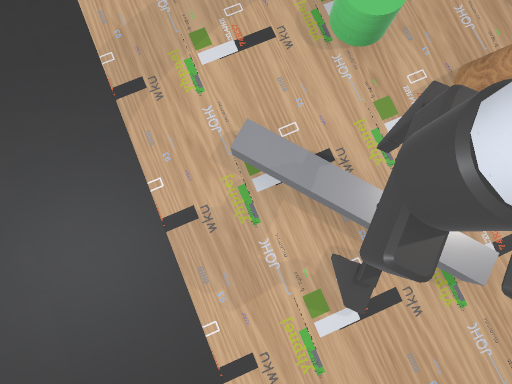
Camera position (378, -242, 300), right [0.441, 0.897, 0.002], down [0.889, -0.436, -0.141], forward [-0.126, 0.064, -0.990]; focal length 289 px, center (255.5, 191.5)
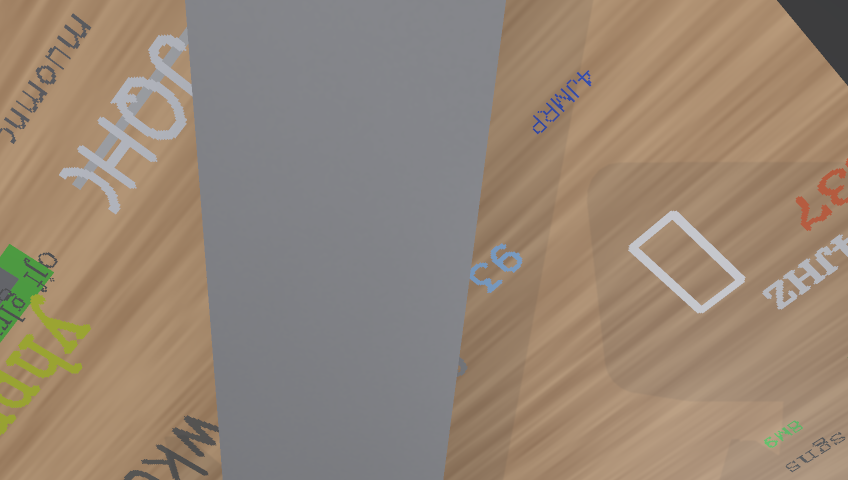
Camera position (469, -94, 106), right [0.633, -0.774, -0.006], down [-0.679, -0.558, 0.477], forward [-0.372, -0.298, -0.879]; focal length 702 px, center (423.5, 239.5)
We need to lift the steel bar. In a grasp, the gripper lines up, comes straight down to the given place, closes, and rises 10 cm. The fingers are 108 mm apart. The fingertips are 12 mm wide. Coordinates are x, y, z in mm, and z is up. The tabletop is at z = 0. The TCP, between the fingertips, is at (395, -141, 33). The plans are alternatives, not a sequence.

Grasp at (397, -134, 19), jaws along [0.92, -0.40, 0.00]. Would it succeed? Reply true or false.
false

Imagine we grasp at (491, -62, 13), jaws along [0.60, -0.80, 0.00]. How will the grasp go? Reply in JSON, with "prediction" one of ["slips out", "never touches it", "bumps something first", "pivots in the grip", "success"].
{"prediction": "pivots in the grip"}

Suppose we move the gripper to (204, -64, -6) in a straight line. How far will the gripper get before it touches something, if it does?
About 51 mm
